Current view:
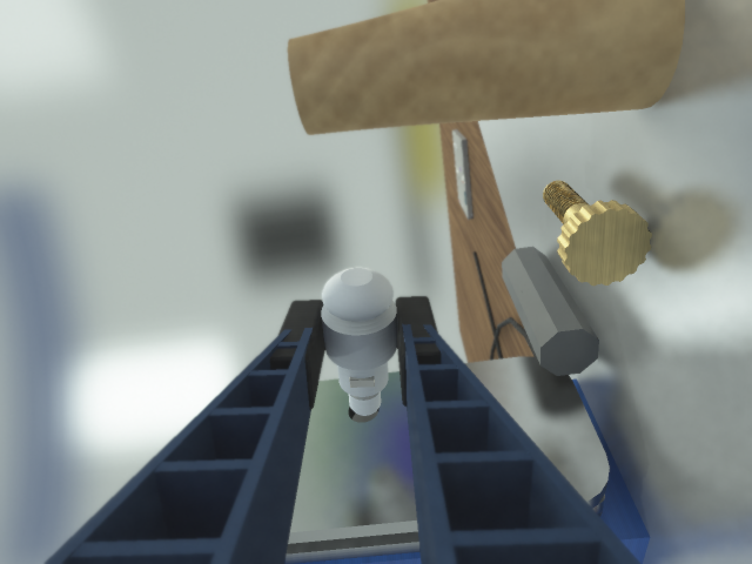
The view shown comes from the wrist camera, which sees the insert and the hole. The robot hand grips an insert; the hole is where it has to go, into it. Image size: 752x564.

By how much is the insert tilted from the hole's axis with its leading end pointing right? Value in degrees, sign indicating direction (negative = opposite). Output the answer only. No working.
-7
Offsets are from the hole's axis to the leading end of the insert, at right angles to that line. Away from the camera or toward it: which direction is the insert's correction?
Away from the camera.
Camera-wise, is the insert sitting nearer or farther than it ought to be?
nearer
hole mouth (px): (363, 409)
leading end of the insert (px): (365, 405)
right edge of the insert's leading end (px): (378, 402)
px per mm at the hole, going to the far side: 2.3
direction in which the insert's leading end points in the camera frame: [0.03, 0.82, 0.57]
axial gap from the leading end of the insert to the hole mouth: 17 mm
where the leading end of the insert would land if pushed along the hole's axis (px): (374, 442)
